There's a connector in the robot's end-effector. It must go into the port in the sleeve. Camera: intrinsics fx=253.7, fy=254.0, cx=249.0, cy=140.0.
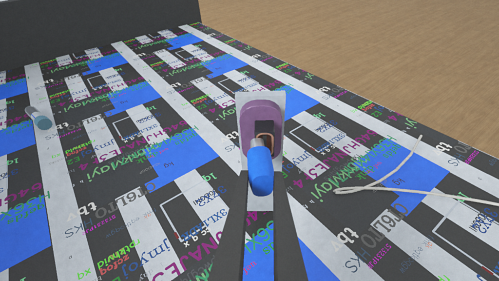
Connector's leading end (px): [256, 147]
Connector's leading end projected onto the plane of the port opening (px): [256, 147]
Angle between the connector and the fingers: 8°
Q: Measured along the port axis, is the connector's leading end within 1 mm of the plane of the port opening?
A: Yes
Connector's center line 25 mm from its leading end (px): [261, 181]
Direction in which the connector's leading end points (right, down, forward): [-0.08, -0.65, 0.76]
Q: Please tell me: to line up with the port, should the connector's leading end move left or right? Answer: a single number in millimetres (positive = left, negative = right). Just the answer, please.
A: -4.5
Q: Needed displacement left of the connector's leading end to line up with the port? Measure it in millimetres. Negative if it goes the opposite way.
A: -4.5
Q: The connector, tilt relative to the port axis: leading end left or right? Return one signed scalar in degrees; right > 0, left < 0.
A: -6
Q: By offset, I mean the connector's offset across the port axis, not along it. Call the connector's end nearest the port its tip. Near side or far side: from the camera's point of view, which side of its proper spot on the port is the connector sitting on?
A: Far side
